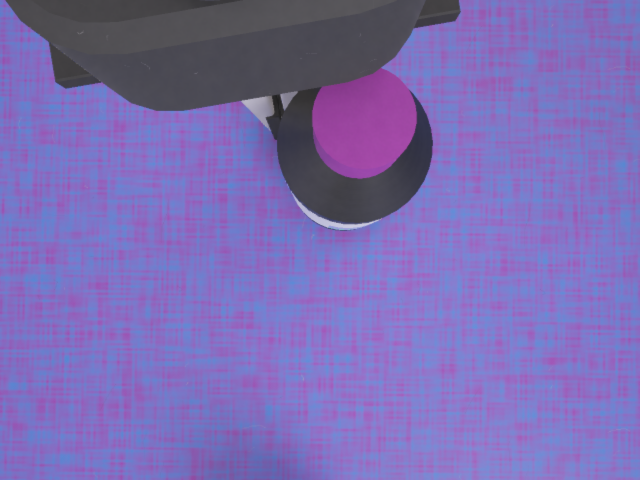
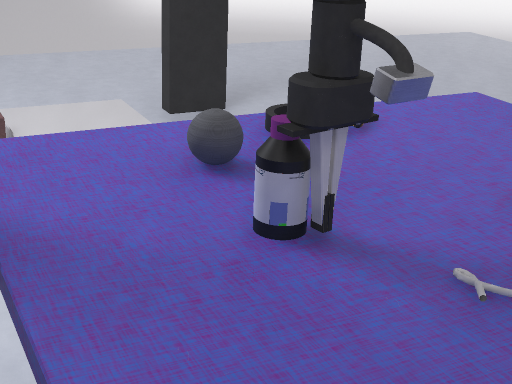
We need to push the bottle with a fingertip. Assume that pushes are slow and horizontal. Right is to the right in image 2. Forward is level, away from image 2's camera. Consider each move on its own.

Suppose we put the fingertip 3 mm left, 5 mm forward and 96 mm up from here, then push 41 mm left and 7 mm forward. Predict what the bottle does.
It starts to tip over.

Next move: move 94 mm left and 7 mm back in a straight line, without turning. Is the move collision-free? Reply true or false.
false

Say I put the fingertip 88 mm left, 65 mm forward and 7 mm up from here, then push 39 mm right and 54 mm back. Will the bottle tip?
No
